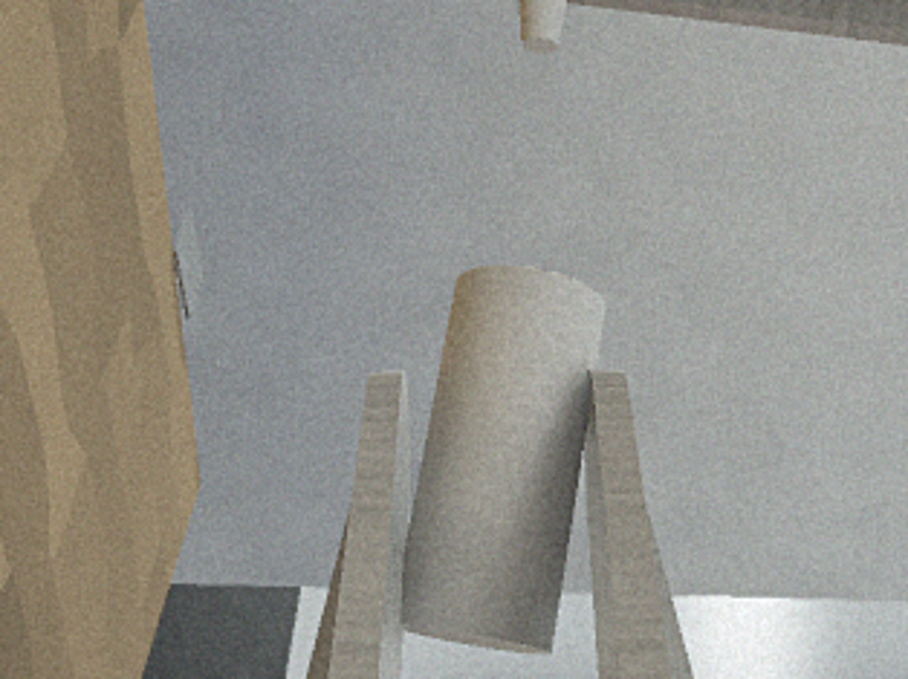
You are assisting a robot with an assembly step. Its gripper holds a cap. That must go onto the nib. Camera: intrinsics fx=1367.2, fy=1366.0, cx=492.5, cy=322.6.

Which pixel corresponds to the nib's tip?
(539, 45)

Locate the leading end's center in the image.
(531, 292)

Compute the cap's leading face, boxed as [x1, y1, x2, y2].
[457, 263, 606, 317]

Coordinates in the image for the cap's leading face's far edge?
(528, 314)

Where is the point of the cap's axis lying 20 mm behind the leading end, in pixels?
(500, 468)

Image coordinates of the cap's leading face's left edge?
(456, 280)

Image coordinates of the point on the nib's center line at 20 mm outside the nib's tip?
(527, 225)

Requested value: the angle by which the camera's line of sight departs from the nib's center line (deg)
66

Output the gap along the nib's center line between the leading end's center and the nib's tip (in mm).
24.4

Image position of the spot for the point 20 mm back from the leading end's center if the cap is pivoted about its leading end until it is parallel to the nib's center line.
(518, 472)

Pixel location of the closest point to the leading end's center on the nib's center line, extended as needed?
(524, 267)

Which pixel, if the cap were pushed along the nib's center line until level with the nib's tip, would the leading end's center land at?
(545, 84)

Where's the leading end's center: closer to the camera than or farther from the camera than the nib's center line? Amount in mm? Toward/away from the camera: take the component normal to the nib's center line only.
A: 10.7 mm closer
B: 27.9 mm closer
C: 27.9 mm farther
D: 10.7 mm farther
D

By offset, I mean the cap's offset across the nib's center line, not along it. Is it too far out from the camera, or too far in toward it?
Too far out from the camera, 10.7 mm.

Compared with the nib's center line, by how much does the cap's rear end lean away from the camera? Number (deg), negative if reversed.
-5

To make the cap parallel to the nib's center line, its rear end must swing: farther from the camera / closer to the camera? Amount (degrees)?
5° farther

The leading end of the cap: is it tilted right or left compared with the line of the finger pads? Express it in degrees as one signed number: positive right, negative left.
10

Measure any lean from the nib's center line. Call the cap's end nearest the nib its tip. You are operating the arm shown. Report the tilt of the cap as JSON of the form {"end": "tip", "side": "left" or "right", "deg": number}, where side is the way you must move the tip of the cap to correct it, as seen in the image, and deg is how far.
{"end": "tip", "side": "left", "deg": 6}

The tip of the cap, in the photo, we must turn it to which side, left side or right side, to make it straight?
left
